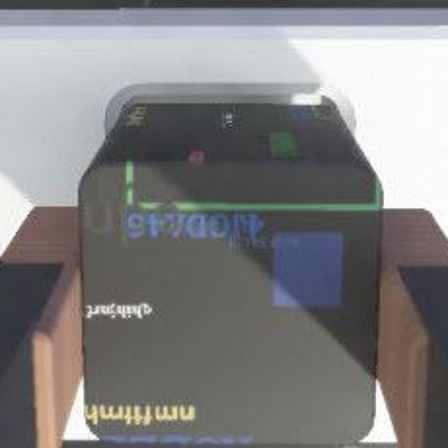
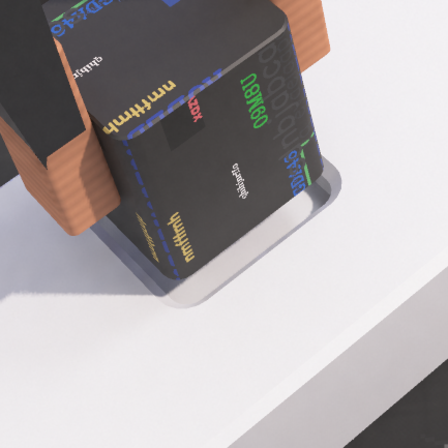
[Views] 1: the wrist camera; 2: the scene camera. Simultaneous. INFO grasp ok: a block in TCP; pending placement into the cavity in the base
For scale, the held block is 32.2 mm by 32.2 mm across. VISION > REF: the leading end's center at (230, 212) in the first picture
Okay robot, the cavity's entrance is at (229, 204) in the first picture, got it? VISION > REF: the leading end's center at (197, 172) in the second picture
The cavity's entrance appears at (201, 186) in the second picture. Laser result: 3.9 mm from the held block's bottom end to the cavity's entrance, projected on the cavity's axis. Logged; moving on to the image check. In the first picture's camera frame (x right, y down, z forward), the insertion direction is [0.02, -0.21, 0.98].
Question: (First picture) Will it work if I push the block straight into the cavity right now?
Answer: Yes. It's lined up and straight, so guide it straight in.

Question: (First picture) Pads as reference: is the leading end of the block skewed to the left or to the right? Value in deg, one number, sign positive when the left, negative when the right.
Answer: 0
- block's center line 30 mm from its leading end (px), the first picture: (229, 287)
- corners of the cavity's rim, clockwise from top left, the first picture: (117, 96), (343, 96), (337, 308), (122, 307)
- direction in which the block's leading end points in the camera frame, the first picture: [0.02, -0.19, 0.98]
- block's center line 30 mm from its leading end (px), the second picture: (156, 53)
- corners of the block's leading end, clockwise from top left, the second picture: (68, 174), (215, 70), (328, 169), (176, 285)
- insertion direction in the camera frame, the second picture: [0.11, 0.64, 0.76]
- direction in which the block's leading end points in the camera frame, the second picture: [0.13, 0.65, 0.75]
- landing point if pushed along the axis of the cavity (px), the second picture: (201, 185)
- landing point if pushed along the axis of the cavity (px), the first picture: (230, 204)

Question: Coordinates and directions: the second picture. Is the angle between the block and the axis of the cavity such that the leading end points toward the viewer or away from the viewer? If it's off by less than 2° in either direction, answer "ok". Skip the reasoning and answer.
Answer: ok

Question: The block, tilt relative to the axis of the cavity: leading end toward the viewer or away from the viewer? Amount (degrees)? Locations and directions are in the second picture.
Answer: toward, 1°
